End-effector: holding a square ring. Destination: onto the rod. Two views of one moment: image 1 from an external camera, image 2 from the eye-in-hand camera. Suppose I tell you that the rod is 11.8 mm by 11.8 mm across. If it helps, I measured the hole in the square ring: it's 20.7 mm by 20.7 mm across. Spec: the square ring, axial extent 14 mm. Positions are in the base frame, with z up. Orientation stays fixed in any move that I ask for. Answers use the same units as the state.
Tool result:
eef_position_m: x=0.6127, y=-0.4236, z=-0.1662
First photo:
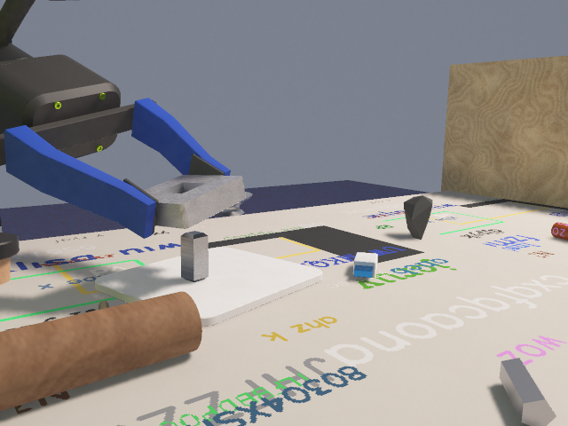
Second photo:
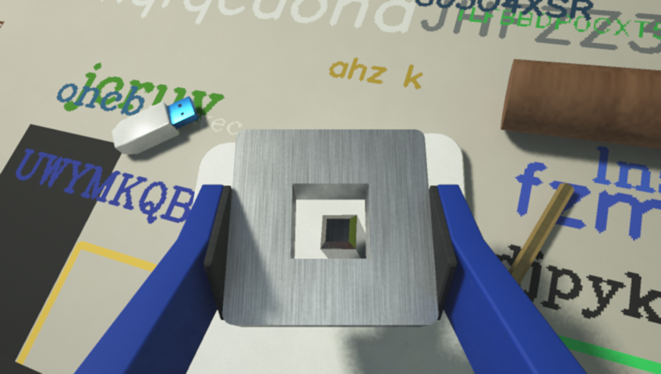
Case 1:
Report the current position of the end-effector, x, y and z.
x=0.6127, y=-0.4236, z=-0.1662
